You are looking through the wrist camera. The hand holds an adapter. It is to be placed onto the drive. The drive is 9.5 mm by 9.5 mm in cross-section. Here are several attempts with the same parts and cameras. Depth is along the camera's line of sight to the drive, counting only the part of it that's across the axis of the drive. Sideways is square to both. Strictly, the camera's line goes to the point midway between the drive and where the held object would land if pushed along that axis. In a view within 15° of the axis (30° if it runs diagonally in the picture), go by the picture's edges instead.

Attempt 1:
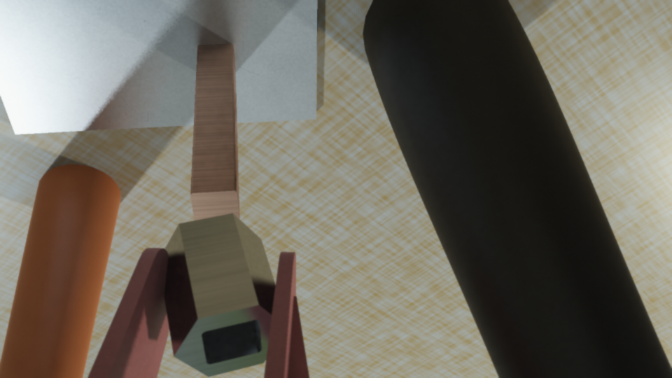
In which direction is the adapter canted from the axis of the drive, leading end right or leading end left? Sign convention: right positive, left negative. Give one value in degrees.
-10

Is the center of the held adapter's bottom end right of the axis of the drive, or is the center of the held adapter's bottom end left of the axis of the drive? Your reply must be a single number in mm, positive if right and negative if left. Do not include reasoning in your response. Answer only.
-0.9

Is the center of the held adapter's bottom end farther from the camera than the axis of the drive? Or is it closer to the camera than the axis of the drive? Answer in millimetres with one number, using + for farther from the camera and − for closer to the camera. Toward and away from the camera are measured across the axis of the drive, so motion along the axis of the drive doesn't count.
-1.1

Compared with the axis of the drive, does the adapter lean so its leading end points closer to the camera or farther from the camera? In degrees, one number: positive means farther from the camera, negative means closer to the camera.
1

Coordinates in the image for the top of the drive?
(215, 208)

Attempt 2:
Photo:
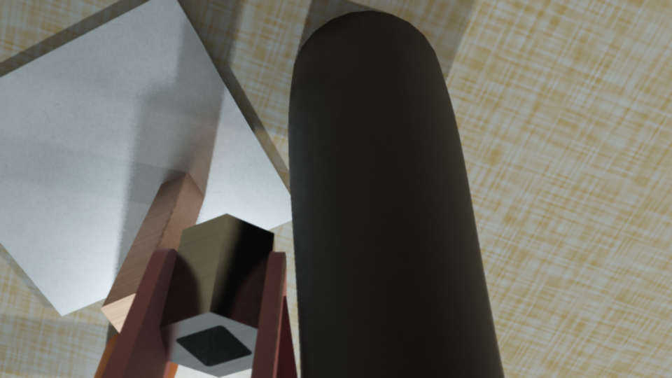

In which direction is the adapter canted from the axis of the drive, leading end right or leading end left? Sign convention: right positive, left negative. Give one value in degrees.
-5

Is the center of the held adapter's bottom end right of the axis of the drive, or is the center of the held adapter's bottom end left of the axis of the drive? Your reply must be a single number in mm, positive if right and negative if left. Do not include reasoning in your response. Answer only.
14.5

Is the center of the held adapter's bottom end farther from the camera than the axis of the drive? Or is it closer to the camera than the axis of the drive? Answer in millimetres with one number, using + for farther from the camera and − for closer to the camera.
-26.4

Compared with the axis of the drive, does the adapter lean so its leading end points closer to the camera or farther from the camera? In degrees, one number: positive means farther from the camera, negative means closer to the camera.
-15

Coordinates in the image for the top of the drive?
(131, 316)

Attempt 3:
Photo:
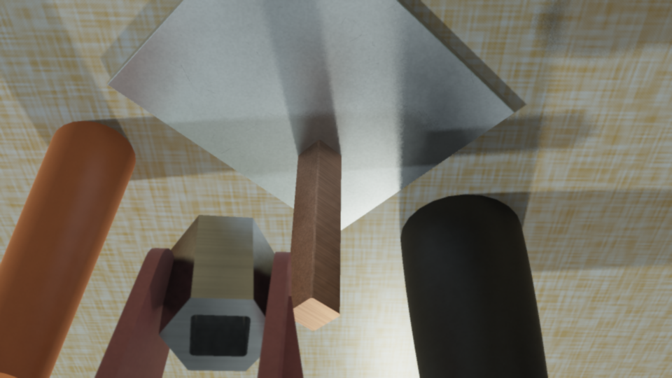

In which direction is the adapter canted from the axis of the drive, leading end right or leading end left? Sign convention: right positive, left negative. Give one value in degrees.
-5

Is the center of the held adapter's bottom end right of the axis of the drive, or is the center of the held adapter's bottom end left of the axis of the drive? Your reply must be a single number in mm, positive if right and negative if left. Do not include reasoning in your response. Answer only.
-20.2

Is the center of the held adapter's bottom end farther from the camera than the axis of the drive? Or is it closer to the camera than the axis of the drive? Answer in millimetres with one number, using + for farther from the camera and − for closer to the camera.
-28.3

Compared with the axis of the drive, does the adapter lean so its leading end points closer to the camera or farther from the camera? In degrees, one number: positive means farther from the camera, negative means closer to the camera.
10

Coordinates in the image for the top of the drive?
(312, 314)

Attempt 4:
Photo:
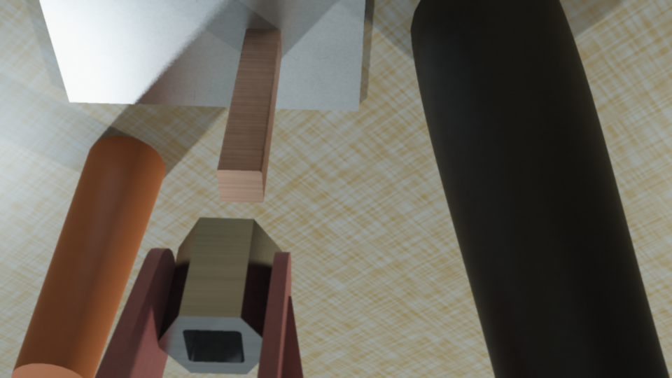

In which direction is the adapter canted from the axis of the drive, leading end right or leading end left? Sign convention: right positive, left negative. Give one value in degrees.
0

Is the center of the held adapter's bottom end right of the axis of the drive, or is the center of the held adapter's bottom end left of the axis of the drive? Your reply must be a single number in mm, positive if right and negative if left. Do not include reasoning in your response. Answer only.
0.0

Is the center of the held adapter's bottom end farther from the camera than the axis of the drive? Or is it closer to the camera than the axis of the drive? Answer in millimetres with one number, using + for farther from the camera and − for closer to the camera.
0.0

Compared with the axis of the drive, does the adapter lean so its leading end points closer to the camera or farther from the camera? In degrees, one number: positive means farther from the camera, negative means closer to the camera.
0

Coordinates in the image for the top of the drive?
(240, 186)

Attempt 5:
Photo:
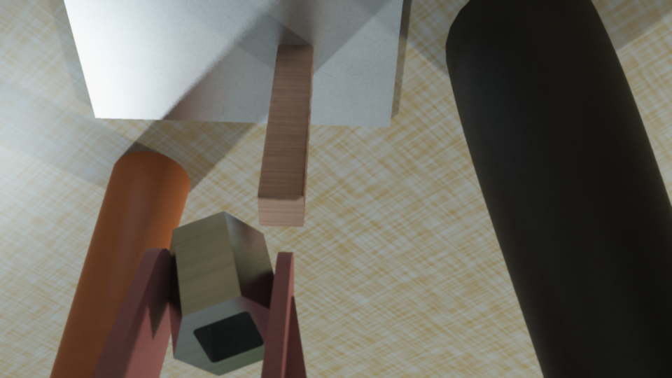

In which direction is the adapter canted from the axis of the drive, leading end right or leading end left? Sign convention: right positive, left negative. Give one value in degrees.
-14

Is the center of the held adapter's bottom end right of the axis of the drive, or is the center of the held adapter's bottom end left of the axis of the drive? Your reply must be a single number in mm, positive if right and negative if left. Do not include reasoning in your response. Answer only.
-12.1

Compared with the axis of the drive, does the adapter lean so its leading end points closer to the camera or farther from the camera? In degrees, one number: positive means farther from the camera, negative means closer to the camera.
9

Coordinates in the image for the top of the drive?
(281, 211)

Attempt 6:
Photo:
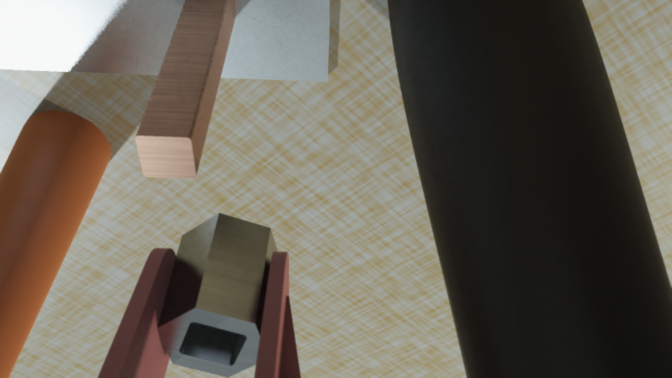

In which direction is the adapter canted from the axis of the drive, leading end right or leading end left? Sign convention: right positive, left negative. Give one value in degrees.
2

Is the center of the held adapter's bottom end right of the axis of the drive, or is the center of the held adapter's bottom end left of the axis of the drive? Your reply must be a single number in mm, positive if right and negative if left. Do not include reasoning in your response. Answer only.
15.4

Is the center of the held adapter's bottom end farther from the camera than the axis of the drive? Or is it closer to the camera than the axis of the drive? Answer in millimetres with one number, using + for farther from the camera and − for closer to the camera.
19.2

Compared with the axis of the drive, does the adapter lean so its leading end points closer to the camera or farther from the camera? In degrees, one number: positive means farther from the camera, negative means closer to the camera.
1

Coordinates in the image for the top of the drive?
(166, 157)

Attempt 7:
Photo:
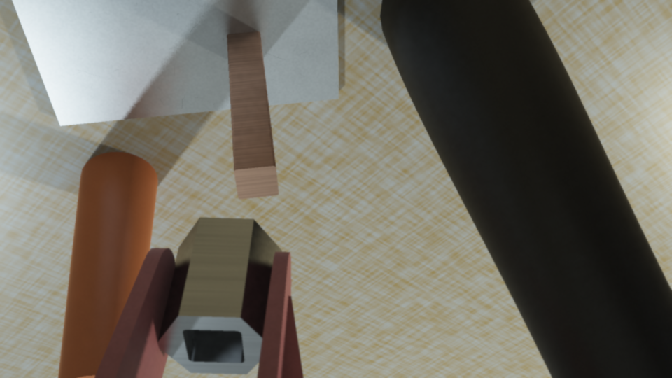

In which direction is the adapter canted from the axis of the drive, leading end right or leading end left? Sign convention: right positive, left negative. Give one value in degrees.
9

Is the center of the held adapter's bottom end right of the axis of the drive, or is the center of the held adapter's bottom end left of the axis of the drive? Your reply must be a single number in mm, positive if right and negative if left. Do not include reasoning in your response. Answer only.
-6.4

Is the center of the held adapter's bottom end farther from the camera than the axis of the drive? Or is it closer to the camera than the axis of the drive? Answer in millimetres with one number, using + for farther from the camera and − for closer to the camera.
-6.9

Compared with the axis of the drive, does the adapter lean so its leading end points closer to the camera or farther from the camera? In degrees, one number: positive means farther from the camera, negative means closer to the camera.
1

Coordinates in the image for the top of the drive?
(256, 182)

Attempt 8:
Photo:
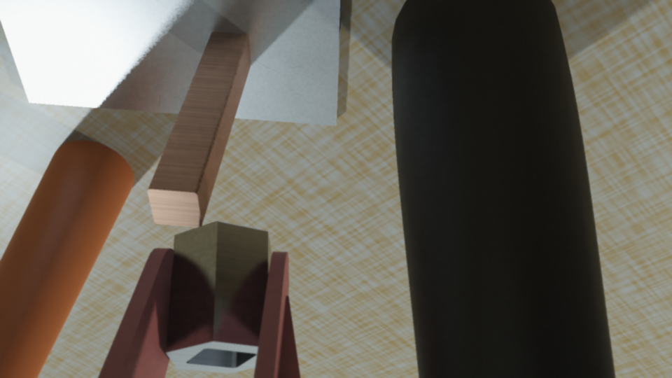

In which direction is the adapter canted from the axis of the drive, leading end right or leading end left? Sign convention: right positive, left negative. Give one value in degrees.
-12

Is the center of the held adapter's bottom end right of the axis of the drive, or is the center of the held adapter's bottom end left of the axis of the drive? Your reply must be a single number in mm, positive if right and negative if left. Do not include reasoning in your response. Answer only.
11.0

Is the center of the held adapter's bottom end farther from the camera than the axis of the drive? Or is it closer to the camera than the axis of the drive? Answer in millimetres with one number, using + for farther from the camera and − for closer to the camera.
2.4

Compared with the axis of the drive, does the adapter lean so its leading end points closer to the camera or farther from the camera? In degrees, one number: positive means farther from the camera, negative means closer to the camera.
-13

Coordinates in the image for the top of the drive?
(175, 208)
